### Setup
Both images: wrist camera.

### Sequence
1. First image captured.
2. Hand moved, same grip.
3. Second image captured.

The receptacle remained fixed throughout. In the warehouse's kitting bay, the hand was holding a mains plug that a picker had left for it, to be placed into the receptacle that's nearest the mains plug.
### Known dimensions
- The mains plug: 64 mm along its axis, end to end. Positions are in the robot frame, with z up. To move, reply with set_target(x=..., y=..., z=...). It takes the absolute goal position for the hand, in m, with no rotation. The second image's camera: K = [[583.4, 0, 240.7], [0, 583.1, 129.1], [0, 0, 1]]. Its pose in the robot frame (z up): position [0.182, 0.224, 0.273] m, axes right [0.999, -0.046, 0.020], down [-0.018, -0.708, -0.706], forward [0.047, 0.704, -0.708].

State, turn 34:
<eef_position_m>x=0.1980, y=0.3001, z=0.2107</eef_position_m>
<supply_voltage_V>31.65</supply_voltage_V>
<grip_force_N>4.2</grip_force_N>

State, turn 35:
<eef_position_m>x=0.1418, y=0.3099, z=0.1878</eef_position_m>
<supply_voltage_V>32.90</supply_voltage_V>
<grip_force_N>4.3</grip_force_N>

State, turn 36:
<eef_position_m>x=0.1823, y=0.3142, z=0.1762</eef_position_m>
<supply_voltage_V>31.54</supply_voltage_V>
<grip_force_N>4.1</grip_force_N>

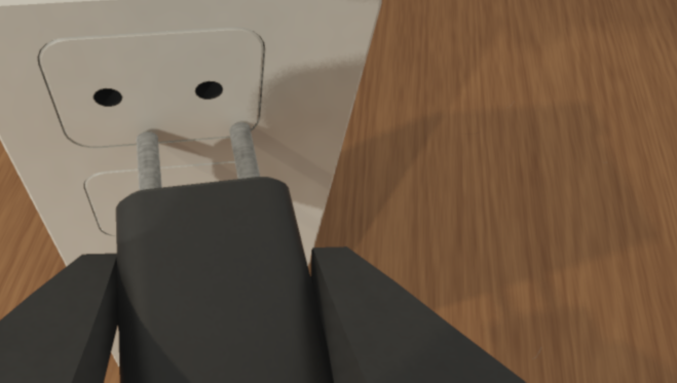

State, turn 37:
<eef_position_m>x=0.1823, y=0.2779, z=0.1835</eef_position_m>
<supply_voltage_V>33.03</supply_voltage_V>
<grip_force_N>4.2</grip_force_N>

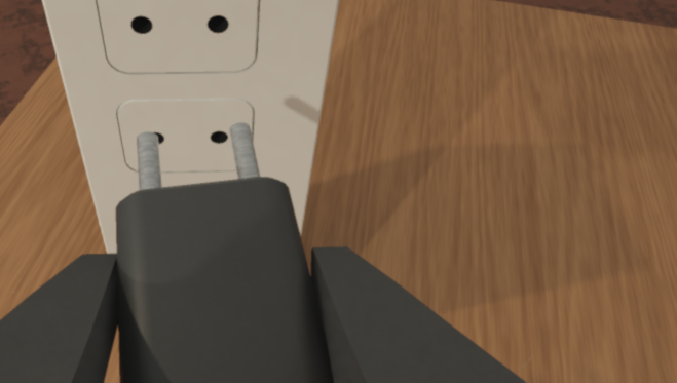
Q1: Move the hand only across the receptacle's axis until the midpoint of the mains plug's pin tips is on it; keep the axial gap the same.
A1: set_target(x=0.1785, y=0.2779, z=0.1840)

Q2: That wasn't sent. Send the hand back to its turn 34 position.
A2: set_target(x=0.1980, y=0.3001, z=0.2107)

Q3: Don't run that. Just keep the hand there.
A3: set_target(x=0.1823, y=0.2779, z=0.1835)
